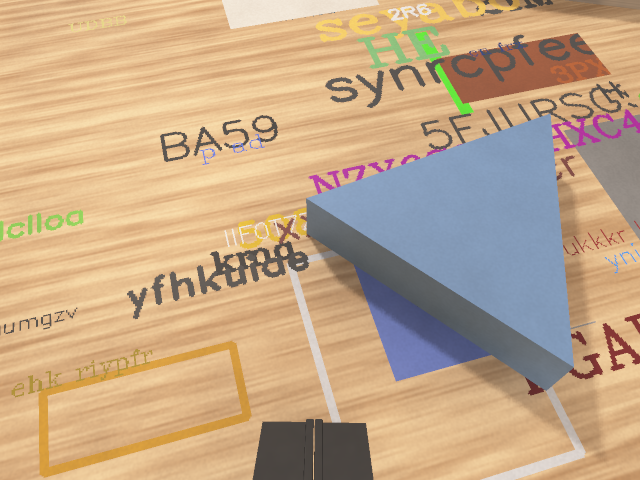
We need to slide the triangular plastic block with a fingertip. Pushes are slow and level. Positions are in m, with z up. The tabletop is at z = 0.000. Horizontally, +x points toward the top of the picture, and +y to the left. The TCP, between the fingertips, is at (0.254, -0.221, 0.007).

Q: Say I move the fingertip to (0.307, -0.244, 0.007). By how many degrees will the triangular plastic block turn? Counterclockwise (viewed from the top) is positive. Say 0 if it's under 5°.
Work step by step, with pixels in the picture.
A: The push goes from (314, 438) to (402, 228).
In the picture, it goes mostly up.
The center of mass is at (466, 231).
The push's line passes left of the center of mass.
Pushing up, left of the center of mass, turns it clockwise.
Answer: -15
